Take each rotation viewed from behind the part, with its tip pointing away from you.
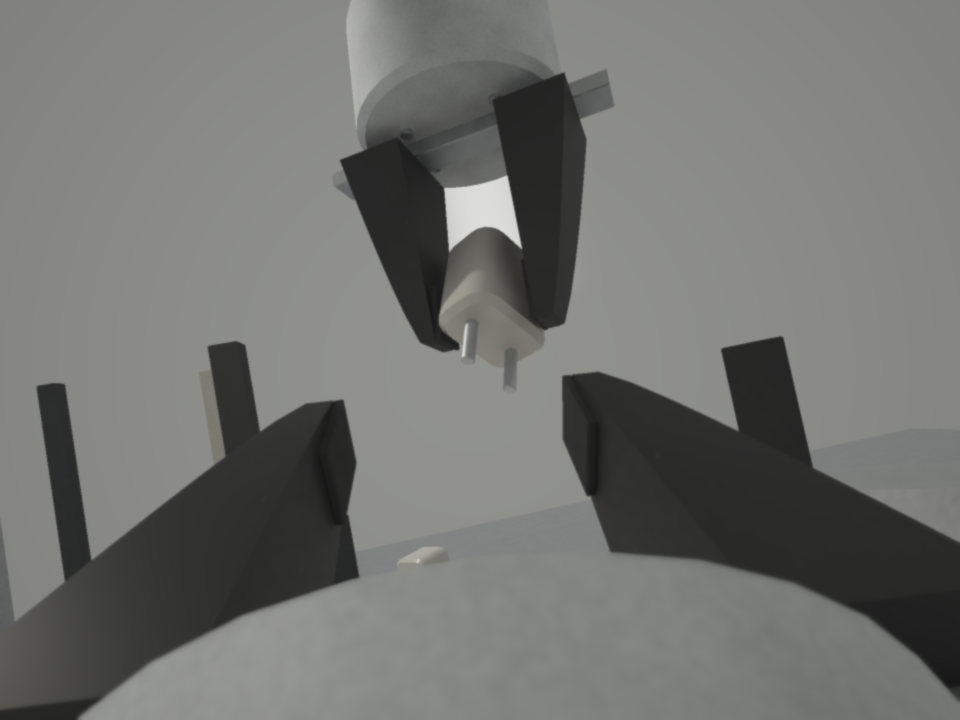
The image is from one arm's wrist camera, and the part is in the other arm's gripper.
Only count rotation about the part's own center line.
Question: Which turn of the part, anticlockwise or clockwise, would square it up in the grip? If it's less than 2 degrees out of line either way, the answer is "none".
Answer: anticlockwise
